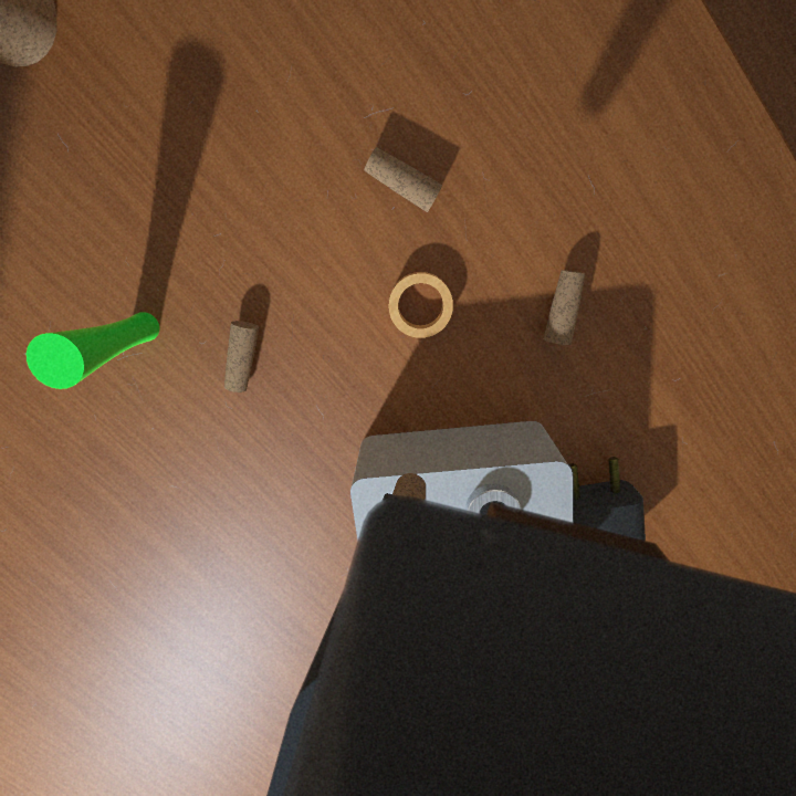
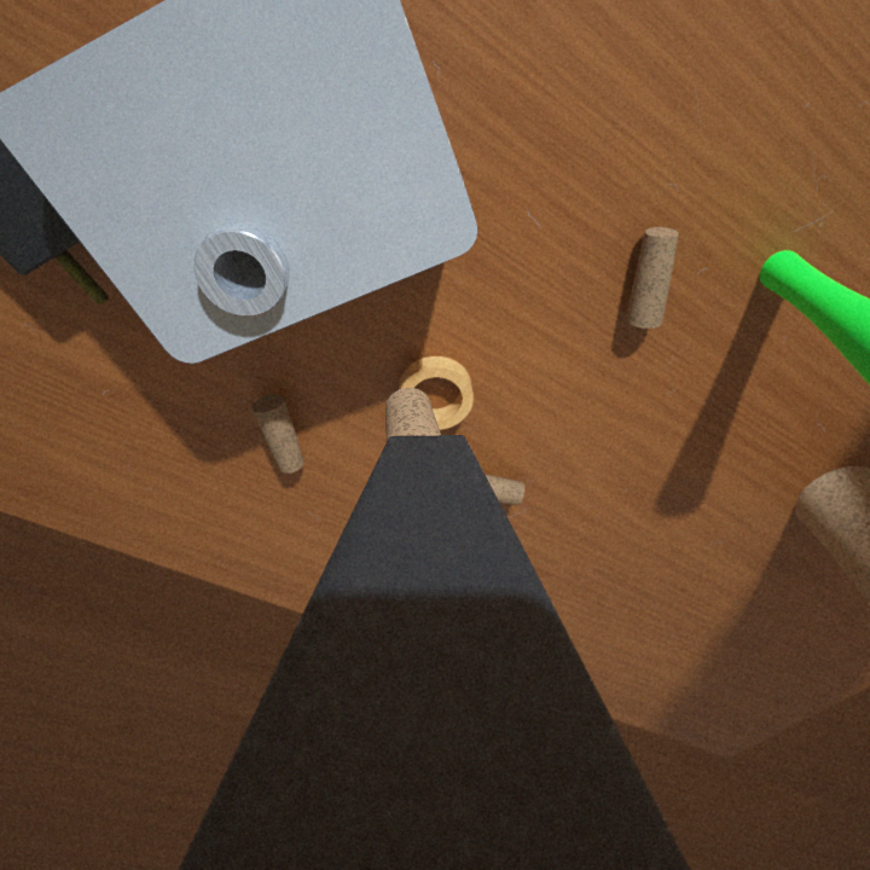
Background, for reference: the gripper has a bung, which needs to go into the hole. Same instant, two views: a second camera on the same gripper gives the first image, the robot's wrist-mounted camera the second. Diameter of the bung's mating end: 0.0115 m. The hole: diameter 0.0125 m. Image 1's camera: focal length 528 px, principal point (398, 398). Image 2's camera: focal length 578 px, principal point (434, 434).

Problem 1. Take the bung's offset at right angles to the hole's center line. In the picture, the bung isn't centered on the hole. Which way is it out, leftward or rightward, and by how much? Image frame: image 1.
Leftward, 28.1 mm
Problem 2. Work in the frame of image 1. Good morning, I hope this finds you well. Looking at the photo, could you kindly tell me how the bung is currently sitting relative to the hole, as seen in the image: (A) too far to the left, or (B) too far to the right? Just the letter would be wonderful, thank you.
A
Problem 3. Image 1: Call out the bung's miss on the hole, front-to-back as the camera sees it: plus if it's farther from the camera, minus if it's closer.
-34.4 mm
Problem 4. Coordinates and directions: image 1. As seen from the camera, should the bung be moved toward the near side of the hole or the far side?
far
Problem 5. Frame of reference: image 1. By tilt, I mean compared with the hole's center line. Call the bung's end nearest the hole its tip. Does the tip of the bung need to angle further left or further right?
Further left
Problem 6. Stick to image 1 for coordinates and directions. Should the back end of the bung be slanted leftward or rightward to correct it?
It should be slanted rightward.
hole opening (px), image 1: (494, 514)
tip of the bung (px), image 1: (411, 487)
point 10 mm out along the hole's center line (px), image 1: (498, 528)
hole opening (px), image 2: (239, 275)
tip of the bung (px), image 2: (408, 407)
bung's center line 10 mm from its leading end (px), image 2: (412, 433)
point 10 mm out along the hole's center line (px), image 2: (229, 292)
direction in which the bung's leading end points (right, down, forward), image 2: [-0.13, -0.56, 0.82]
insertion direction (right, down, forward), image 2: [-0.04, -0.60, 0.80]
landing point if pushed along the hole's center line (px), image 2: (407, 340)
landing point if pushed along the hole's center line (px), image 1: (410, 448)
